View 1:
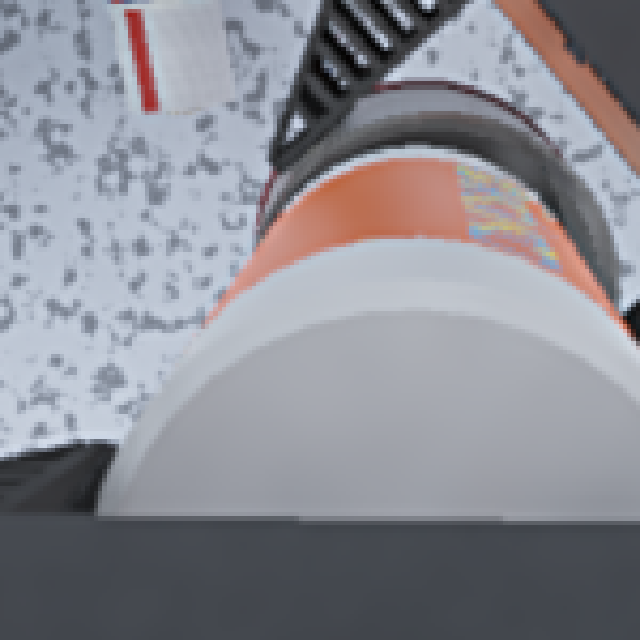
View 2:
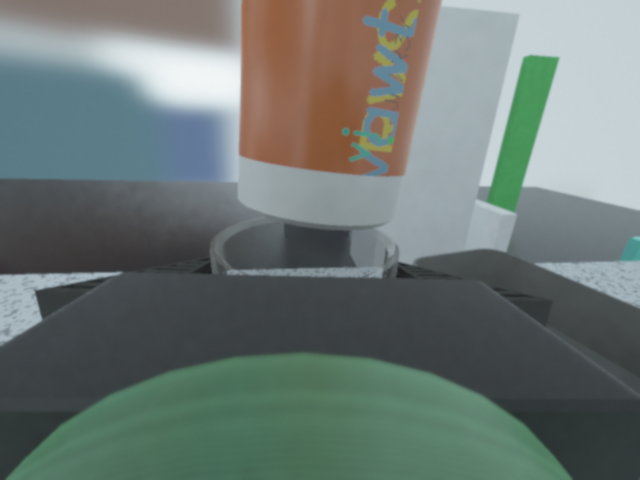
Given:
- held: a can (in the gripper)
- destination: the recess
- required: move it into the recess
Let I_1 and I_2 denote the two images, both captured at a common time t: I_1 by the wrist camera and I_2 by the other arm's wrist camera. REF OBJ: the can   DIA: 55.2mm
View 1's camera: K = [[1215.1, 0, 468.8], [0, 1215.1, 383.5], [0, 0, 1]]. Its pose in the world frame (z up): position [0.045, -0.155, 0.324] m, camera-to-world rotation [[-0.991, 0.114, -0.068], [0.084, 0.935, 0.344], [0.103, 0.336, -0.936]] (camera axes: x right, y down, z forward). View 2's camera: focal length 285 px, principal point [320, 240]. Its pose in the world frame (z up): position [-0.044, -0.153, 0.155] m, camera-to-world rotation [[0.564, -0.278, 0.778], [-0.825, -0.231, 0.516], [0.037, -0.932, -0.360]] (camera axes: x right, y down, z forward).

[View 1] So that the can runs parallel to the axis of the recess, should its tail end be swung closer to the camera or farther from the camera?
farther
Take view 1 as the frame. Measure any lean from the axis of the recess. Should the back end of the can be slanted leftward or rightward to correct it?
It should be slanted rightward.
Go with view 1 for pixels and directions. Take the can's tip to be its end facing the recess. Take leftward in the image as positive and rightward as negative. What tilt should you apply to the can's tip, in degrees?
2.9°
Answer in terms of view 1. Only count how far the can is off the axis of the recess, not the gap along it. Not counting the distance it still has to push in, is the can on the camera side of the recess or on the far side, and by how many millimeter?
On the camera side, 2 mm.
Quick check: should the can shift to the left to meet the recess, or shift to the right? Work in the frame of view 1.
It should shift to the right.
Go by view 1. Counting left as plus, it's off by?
4 mm
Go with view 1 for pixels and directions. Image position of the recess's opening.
[437, 301]
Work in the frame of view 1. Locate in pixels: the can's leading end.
[417, 314]
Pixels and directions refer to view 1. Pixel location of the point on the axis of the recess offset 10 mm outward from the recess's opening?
[441, 317]
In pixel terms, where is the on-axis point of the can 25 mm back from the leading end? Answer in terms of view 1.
[416, 354]
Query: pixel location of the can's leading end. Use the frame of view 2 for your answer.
[317, 206]
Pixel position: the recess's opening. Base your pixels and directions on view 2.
[306, 239]
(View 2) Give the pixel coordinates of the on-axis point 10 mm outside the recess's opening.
[307, 213]
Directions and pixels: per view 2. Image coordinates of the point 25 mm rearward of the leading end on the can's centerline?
[326, 133]
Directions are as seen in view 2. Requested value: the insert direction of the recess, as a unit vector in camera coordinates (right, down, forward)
[-0.04, 0.93, 0.36]
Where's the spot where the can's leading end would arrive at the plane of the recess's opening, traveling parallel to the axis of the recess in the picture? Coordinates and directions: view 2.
[316, 237]
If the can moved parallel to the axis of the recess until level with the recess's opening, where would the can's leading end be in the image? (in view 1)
[413, 295]
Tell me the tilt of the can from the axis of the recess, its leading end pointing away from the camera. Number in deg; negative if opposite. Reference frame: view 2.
-1.1
